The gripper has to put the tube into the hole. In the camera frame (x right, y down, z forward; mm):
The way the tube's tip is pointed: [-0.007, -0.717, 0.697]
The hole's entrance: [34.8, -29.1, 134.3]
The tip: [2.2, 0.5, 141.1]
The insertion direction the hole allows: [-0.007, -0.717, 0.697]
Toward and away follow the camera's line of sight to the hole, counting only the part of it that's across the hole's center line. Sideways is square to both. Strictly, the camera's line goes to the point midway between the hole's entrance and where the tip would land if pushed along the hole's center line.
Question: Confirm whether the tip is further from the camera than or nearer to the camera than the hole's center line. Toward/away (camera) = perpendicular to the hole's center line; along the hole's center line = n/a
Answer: further
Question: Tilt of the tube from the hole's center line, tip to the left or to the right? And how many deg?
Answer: 0°
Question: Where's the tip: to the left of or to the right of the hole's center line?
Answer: left
